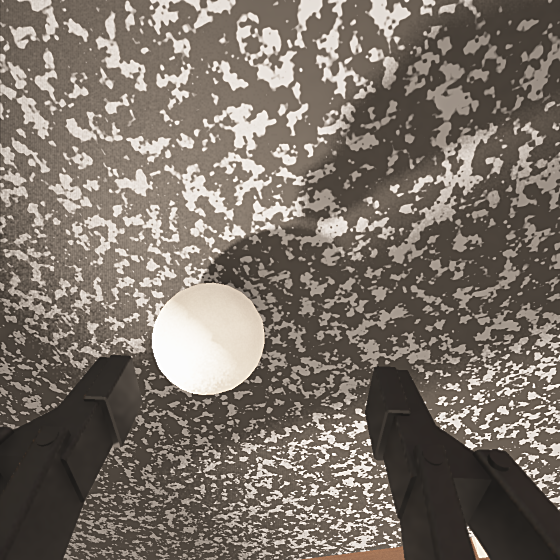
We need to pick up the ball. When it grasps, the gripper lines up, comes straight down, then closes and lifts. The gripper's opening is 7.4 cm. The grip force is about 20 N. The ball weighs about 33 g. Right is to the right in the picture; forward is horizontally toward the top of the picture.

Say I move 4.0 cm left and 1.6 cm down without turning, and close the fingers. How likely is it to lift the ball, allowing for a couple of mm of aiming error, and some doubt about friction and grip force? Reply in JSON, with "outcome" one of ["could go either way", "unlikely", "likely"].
{"outcome": "unlikely"}

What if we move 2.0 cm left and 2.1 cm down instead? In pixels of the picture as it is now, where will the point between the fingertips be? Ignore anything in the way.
(205, 341)

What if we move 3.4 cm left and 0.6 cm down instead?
(154, 369)

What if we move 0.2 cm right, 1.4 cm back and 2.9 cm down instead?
(265, 357)

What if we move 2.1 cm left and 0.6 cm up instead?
(183, 397)

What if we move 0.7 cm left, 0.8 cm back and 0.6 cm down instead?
(236, 386)

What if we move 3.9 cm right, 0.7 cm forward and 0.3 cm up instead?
(381, 378)

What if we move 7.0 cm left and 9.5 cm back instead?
(109, 528)
